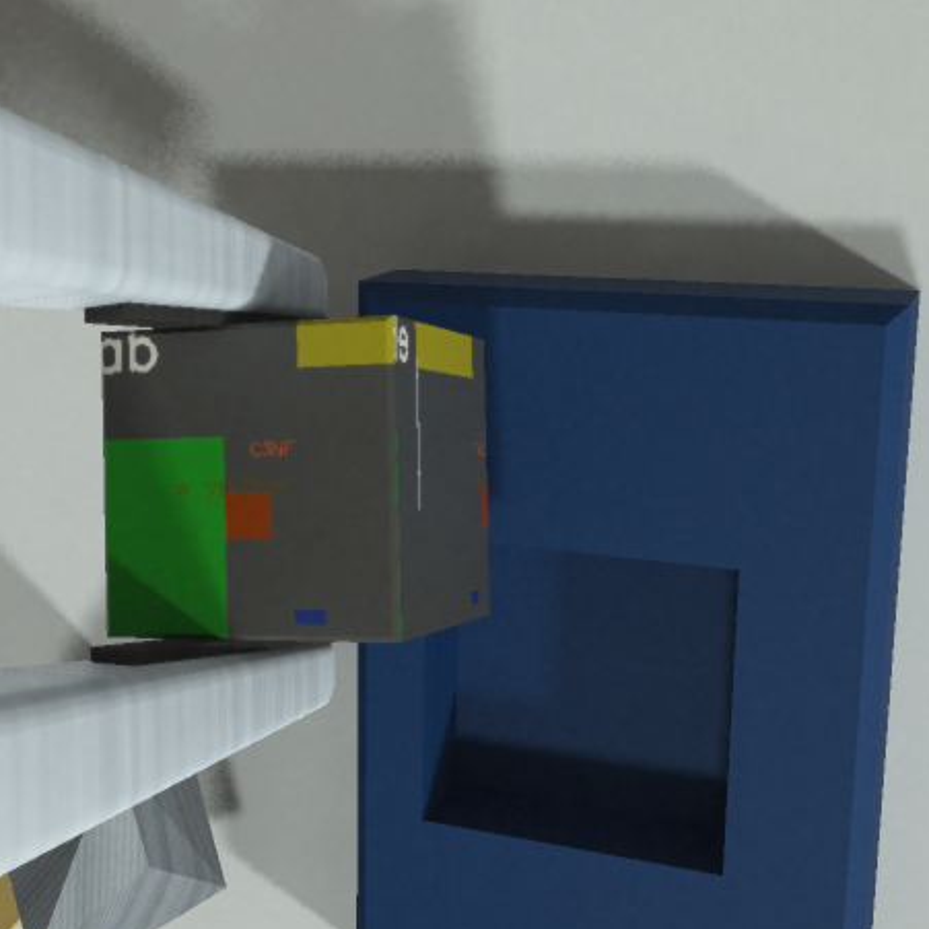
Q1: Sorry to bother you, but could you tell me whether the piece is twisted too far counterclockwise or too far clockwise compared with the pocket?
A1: Counterclockwise
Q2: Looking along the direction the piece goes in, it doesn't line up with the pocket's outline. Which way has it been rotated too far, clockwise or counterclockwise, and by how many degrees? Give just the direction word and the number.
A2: counterclockwise 6
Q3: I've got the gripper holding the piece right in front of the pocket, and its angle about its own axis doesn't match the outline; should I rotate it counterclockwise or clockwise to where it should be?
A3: Rotate it 6° clockwise.
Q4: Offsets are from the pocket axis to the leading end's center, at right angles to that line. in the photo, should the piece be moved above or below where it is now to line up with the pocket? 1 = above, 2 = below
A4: 2
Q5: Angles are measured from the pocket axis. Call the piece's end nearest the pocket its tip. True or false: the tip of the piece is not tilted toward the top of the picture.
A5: True
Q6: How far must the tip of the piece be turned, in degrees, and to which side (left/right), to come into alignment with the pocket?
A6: 2 degrees, right
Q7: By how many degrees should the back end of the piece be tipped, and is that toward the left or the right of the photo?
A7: 2°, toward the left.
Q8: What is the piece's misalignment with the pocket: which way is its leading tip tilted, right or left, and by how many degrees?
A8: Left, 2 degrees
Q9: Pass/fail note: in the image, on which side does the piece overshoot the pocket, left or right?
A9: Left
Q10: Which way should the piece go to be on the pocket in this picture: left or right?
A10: right
